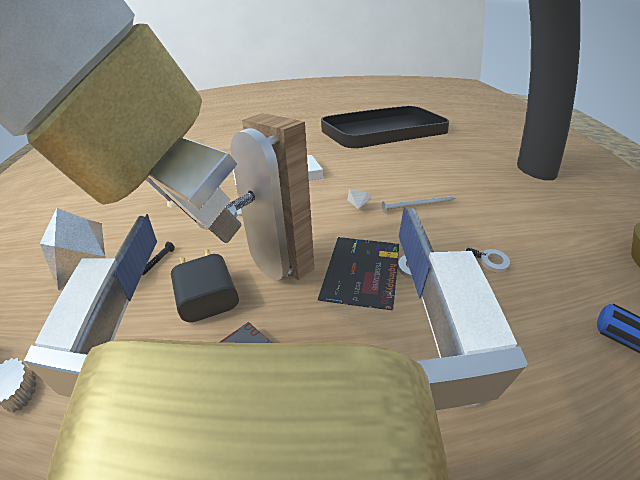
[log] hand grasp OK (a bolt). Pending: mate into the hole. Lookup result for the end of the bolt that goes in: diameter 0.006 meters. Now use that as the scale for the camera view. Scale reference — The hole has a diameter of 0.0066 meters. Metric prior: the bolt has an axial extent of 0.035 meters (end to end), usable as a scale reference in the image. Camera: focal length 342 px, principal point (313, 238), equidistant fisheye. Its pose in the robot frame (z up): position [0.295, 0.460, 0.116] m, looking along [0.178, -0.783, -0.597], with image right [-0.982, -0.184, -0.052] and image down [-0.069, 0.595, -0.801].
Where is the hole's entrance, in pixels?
(251, 195)

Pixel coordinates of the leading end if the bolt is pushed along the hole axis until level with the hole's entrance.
(251, 197)

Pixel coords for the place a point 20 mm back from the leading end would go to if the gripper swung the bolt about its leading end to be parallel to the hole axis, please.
(222, 212)

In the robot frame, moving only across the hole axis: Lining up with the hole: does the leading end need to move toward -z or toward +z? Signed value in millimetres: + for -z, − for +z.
-1.2

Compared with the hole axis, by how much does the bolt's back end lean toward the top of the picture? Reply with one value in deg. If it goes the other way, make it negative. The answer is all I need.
0

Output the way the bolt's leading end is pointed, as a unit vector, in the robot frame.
[-0.53, -0.85, 0.00]

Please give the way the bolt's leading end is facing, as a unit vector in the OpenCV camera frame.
[0.68, -0.47, 0.57]

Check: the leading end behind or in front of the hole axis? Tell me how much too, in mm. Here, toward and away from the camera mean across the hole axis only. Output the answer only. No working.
1.0 mm behind

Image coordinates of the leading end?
(250, 197)

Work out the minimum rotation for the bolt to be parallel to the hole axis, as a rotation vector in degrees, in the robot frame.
[0, 0, 0]

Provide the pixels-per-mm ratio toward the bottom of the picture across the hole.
1.7

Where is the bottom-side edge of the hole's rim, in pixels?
(254, 200)

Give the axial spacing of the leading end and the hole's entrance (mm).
0.6

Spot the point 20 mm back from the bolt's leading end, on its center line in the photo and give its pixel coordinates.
(222, 212)

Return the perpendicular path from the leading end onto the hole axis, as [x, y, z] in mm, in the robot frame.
[-0.4, 0.2, 1.2]
